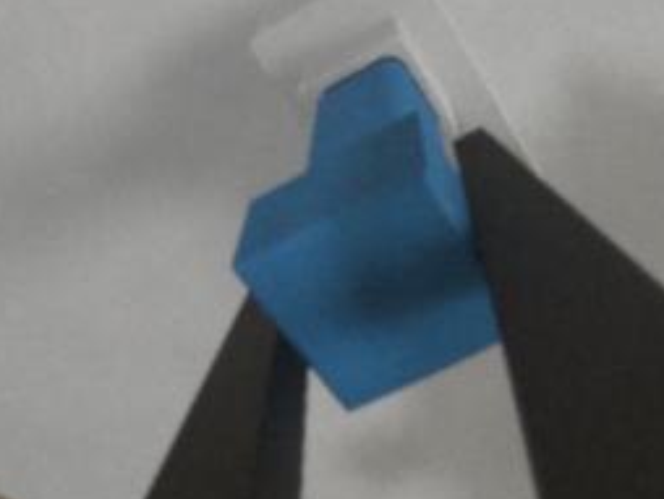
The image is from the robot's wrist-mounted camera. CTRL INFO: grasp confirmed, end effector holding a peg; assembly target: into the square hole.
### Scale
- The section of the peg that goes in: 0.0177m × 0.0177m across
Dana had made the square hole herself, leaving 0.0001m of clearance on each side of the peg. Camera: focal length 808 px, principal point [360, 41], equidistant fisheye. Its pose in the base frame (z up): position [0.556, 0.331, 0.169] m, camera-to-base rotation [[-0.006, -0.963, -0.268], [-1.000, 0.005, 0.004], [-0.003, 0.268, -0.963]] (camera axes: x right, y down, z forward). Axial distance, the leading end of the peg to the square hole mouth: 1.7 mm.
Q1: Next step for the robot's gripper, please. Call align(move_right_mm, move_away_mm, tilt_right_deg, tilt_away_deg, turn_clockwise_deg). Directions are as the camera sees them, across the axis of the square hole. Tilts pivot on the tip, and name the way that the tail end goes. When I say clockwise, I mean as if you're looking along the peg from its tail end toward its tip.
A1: align(0.1, 0.1, 0, 0, 0)
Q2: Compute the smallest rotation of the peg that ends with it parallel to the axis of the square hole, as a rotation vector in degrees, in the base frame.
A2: [0, 0, 0]
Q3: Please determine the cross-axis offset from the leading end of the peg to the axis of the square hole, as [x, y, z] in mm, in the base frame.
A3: [-0.1, -0.1, 0.0]
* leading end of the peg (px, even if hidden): [378, 117]
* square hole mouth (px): [378, 114]
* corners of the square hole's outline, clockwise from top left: [309, 98], [396, 48], [446, 129], [361, 176]
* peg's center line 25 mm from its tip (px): [380, 177]
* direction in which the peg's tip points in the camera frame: [0.01, -0.27, 0.96]
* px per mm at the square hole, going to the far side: 5.2
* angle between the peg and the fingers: 0 degrees
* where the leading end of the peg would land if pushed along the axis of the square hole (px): [378, 113]
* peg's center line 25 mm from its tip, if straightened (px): [381, 177]
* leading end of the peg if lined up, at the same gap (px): [378, 117]
